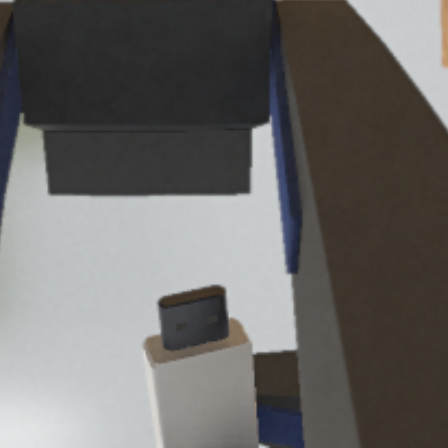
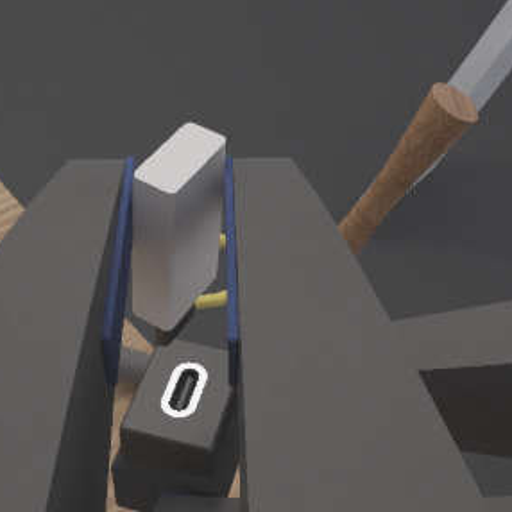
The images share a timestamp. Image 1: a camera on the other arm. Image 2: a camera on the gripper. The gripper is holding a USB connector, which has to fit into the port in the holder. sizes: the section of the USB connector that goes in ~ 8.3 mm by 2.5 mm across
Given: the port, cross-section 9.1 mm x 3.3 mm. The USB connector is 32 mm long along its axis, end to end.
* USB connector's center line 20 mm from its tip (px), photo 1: [204, 416]
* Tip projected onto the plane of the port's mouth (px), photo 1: [188, 158]
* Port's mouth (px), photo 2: [184, 389]
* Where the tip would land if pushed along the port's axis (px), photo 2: [176, 408]
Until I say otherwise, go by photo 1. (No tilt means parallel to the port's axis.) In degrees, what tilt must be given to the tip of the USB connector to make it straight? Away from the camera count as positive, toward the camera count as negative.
-3.7°
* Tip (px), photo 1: [191, 294]
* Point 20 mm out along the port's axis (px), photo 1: [157, 300]
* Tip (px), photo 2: [174, 326]
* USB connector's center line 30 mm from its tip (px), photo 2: [180, 166]
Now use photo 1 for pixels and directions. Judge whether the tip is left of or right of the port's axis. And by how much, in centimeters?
Right, 0.4 cm
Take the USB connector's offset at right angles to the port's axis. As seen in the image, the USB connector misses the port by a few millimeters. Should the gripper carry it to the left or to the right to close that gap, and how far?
To the left, 4 mm
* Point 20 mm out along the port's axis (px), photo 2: [182, 303]
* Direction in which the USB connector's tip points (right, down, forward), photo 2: [-0.06, 0.81, 0.58]
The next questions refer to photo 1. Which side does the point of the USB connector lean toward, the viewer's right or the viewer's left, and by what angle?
The viewer's left, 3.5°
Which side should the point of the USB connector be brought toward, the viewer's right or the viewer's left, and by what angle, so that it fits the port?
The viewer's right, 3.5°
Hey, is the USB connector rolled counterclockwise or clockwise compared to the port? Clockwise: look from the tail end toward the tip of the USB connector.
Clockwise
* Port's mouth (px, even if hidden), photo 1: [151, 159]
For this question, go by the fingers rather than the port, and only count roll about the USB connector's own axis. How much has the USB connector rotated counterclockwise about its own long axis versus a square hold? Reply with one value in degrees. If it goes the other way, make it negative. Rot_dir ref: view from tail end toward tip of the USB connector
-31.4
